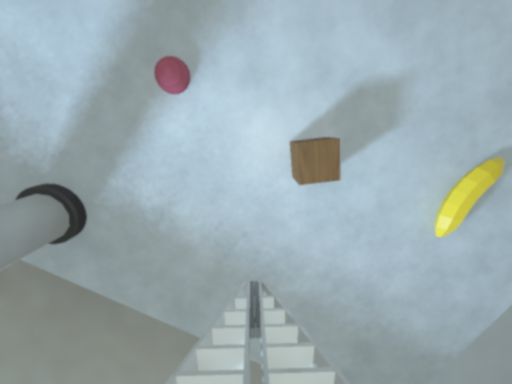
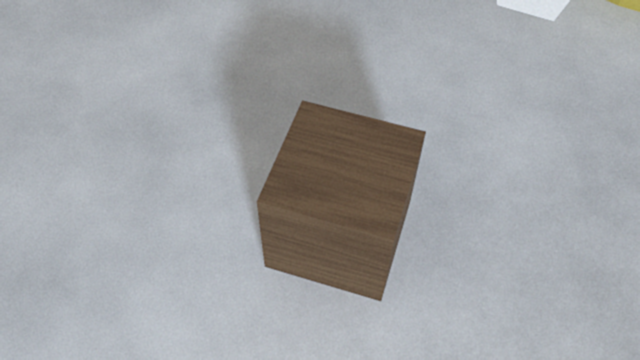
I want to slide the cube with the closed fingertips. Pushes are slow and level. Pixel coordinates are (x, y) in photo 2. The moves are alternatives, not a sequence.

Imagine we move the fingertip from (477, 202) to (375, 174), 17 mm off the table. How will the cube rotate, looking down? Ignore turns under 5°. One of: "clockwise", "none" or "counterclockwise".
counterclockwise

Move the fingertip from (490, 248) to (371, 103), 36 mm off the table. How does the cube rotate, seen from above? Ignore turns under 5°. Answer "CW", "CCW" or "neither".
CCW
